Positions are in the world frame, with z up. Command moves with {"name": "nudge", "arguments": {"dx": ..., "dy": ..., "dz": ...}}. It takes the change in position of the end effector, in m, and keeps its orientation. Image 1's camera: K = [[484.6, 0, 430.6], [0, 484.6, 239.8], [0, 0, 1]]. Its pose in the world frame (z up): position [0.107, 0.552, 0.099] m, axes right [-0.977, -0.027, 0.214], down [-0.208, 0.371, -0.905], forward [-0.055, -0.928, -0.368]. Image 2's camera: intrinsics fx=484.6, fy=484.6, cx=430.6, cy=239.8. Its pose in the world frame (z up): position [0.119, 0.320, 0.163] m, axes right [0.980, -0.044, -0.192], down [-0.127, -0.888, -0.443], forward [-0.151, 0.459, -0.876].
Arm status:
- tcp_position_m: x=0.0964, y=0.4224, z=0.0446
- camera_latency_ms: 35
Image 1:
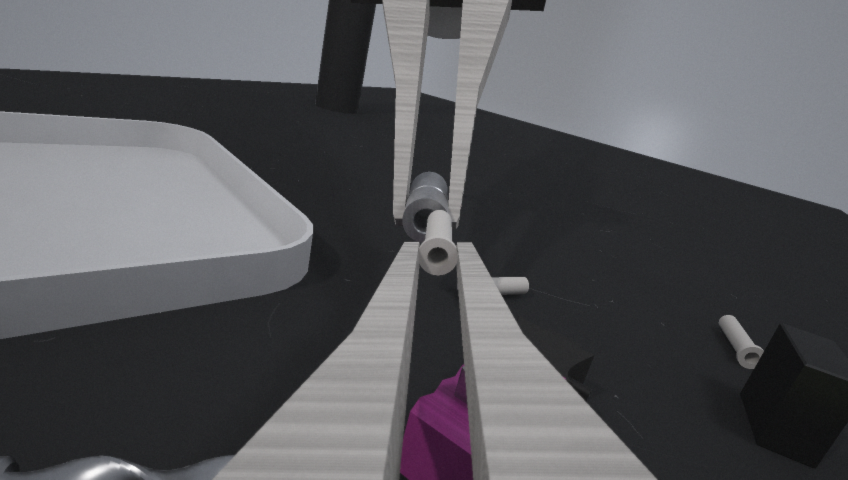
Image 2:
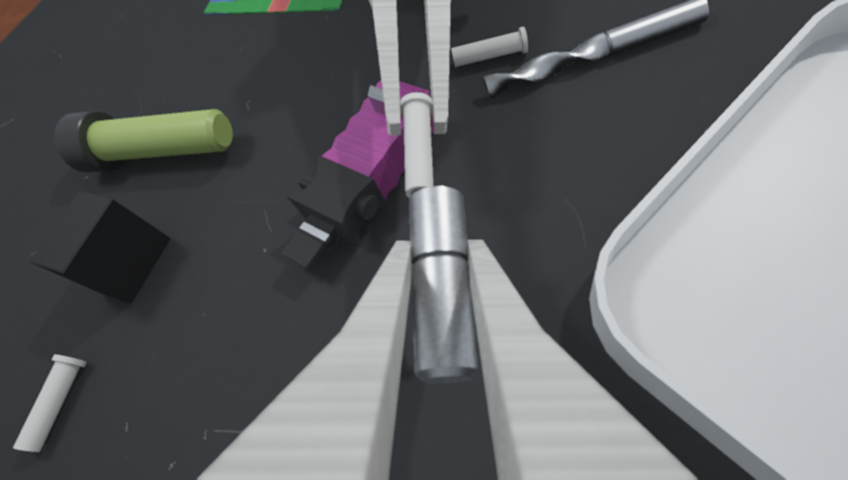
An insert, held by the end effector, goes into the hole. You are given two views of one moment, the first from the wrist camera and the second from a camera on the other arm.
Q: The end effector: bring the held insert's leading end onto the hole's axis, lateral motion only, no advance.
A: {"name": "nudge", "arguments": {"dx": 0.0046, "dy": 0.0001, "dz": -0.0016}}
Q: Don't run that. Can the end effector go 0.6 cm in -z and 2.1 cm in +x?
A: {"name": "nudge", "arguments": {"dx": 0.0210, "dy": 0.0000, "dz": -0.0060}}
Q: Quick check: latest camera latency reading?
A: 35 ms
